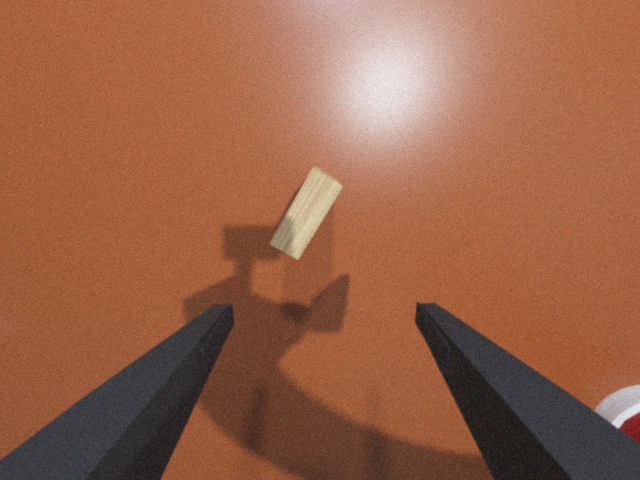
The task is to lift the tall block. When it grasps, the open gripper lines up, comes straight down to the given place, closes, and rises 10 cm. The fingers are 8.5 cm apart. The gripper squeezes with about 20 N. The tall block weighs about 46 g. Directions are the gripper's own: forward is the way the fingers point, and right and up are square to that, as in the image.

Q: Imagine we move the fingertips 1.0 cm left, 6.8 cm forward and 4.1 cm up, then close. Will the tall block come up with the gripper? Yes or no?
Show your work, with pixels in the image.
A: Open fingertips: (245, 204) and (372, 202)
Their height above the table: 5.1 cm
Way in: clear.
The fingers overlap it by 2.9 cm from their tips.
Width at the pads: 3.0 cm
Once gripped, the pads press on it head-on.
Weight: about 46 g
Center of mass: (308, 205), 0.3 cm horizontally from the middle of where it's gripped
The pads can hold that.
Answer: Yes

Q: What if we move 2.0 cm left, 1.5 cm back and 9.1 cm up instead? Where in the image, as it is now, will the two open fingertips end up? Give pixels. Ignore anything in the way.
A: (129, 90) and (392, 85)

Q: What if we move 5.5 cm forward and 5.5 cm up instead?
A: (253, 185) and (393, 183)
